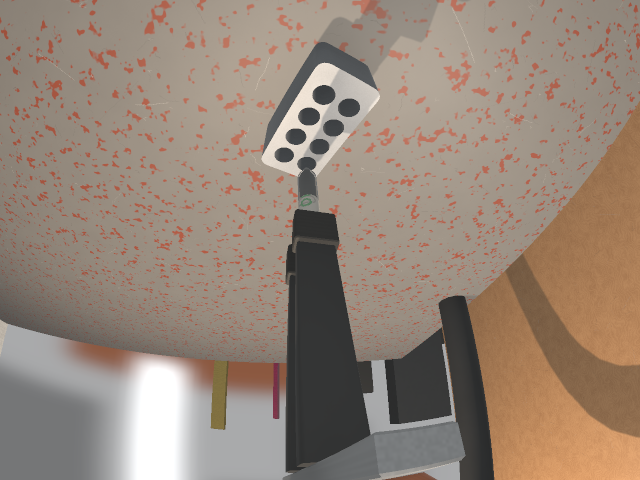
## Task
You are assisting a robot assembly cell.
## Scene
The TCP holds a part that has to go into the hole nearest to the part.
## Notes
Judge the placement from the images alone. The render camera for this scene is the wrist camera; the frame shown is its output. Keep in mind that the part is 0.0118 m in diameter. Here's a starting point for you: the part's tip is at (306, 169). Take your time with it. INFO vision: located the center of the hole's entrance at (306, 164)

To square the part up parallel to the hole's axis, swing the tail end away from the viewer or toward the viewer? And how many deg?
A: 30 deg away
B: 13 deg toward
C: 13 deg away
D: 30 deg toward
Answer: C

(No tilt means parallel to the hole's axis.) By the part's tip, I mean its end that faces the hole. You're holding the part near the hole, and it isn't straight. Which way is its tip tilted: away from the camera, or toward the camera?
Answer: away
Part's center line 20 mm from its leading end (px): (307, 185)
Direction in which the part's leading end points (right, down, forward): [-0.07, -0.70, 0.71]
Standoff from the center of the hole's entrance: 4.4 mm
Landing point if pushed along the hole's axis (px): (306, 165)
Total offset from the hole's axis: 1.0 mm
